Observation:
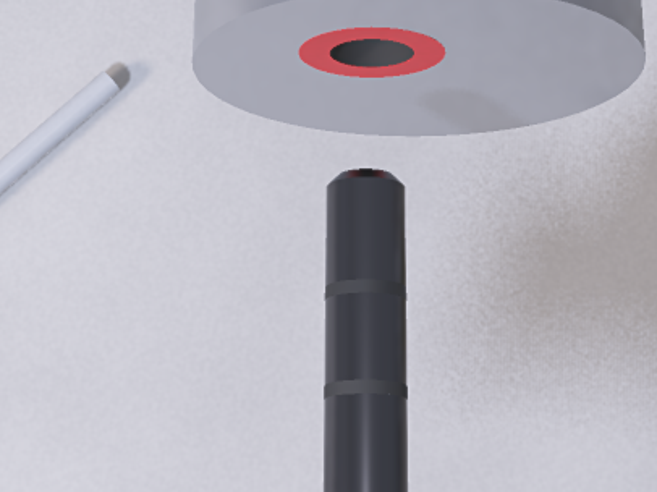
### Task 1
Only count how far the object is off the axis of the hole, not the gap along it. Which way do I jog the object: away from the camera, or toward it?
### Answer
away
